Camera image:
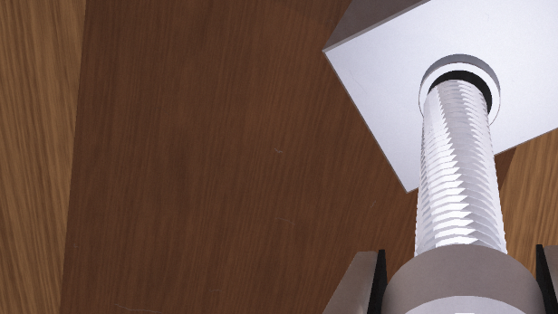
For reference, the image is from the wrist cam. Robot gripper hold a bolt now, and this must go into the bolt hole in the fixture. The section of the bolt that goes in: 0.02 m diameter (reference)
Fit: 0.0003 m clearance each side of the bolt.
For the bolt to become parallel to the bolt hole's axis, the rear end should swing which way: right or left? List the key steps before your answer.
Tip at (455, 107)
50 mm back along its center line: (457, 185)
If it were straight, that would be at (448, 183)
The difference has a component of 9.2 px right
At about 4.0 px/mm, that's 9.2 / 4.0 = 2.3 mm
Its rear end leans asin(2.3 / 50) = 3° that way, so its tip points left
Answer: left

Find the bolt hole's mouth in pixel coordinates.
(459, 101)

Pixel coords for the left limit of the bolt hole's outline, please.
(426, 98)

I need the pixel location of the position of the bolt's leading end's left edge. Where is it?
(425, 106)

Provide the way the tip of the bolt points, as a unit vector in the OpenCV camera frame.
[0.02, -0.44, 0.90]

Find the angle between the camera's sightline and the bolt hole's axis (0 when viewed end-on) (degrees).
22 degrees

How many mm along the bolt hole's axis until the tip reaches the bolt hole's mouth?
4.6 mm

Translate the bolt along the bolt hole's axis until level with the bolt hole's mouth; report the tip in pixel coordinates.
(455, 102)

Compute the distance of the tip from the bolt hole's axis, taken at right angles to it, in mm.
1.3 mm
